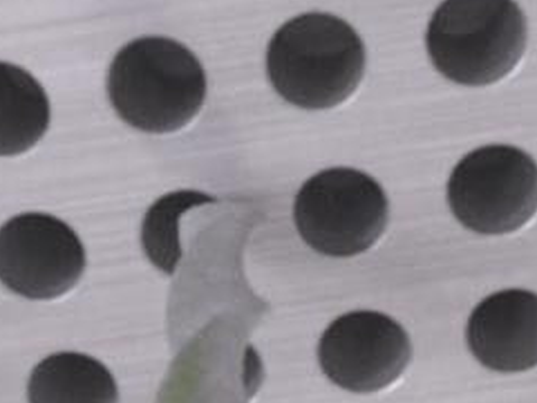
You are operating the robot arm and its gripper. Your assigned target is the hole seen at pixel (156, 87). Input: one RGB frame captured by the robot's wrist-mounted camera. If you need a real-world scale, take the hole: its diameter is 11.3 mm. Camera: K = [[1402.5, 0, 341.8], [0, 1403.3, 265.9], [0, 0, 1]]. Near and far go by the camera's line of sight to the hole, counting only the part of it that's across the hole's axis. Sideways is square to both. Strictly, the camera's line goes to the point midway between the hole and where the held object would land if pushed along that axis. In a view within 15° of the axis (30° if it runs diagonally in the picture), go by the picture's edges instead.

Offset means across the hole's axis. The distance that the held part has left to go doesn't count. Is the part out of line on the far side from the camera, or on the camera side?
On the far side from the camera, 11 mm.
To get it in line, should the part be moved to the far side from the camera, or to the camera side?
To the camera side, 11 mm.
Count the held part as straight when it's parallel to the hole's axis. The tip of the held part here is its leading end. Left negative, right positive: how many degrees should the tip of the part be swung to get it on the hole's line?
3°
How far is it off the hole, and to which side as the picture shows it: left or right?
12 mm to the right
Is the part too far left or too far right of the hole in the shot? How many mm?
Right, 12 mm
